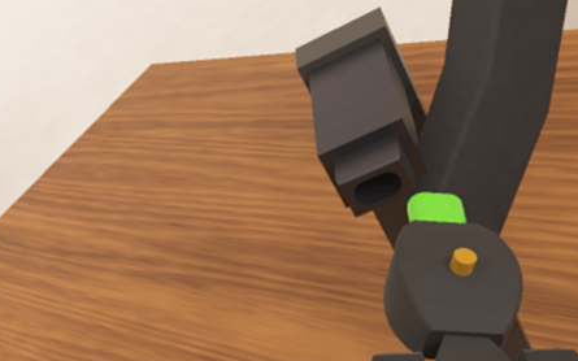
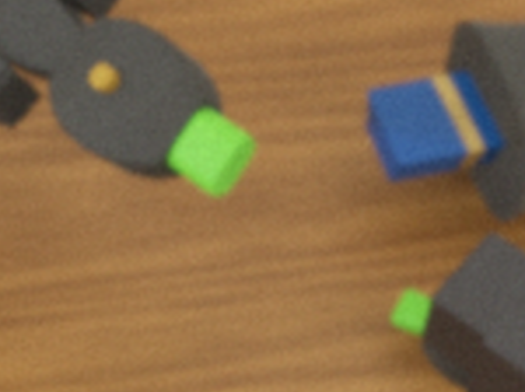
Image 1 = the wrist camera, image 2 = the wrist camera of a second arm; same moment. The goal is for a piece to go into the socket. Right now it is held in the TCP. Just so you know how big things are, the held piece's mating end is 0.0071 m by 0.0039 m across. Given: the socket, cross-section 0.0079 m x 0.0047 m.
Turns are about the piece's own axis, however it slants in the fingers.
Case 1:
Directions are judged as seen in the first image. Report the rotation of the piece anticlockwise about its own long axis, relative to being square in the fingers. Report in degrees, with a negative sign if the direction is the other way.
-8

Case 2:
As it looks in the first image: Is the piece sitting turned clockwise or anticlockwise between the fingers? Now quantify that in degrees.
8° clockwise

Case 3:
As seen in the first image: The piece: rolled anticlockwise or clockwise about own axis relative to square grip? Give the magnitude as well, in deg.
8° clockwise

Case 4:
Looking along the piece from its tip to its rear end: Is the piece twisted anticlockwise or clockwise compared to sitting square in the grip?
anticlockwise
